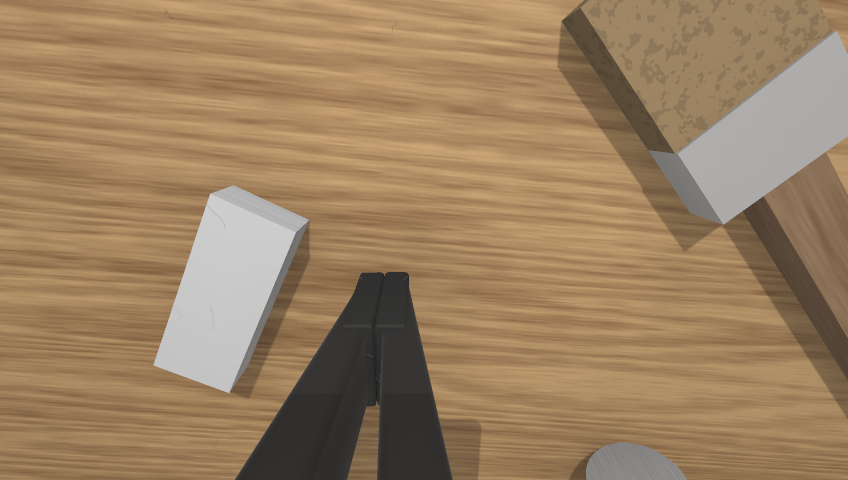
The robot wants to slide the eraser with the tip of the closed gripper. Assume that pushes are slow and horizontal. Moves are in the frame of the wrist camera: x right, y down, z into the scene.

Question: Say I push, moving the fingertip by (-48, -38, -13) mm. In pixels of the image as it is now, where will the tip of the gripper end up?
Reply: (210, 181)

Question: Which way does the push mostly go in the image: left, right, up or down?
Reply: left

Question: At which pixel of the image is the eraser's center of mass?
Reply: (231, 292)

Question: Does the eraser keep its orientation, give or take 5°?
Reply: No

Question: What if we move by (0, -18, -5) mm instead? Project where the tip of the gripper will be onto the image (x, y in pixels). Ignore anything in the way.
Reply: (383, 249)

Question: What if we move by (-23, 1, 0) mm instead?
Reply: (313, 307)

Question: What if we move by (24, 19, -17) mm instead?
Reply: (466, 384)

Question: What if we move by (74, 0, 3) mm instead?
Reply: (611, 303)
